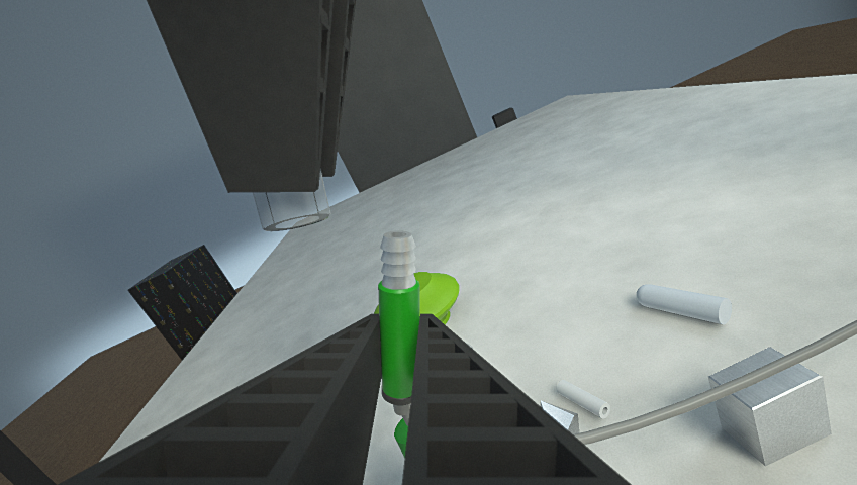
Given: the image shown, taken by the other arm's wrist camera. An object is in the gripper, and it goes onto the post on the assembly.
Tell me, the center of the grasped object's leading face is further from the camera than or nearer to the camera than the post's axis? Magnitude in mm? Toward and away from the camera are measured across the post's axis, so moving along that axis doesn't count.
Nearer, 11.0 mm
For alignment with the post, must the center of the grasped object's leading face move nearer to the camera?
No
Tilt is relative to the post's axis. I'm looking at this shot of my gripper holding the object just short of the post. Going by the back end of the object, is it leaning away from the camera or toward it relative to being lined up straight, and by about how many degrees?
Away from the camera, 4°
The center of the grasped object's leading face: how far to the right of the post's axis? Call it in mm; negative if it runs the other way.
-23.1
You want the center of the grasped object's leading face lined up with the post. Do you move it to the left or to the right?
Right
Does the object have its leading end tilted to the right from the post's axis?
Yes
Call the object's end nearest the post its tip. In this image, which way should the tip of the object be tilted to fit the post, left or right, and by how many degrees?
Left, 9 degrees
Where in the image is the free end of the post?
(397, 234)
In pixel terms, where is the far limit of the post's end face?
(396, 230)
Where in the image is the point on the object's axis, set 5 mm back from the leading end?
(292, 199)
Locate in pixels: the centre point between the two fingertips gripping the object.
(287, 182)
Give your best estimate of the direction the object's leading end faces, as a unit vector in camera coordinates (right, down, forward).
[0.16, 0.95, 0.25]
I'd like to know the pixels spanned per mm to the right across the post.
3.8
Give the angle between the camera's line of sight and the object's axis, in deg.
80 degrees
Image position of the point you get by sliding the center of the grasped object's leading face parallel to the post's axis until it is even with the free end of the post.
(300, 254)
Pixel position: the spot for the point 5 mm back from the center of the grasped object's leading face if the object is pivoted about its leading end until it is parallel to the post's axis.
(295, 199)
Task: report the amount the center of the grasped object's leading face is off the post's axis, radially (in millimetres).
25.6 mm
